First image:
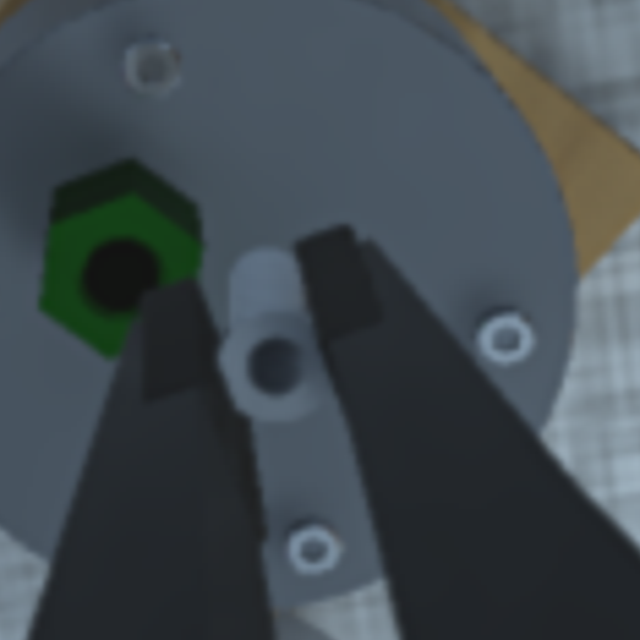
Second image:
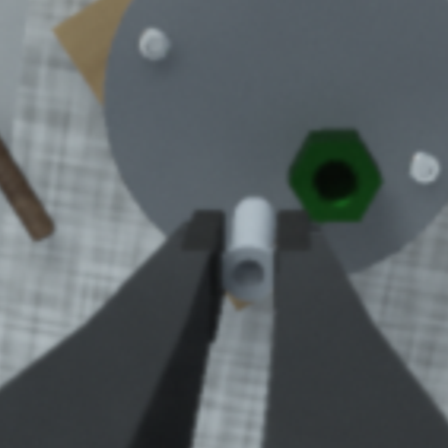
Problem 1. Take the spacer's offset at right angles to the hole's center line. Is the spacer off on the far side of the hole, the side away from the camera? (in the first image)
No

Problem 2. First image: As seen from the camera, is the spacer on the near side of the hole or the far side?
near

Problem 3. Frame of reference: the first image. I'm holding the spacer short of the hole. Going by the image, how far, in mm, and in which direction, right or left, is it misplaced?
13.2 mm, right

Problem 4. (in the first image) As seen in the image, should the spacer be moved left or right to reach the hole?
Left

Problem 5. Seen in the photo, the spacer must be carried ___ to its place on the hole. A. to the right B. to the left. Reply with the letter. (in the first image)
B

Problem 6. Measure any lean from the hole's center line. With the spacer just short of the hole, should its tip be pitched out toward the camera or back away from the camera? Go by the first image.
Out toward the camera
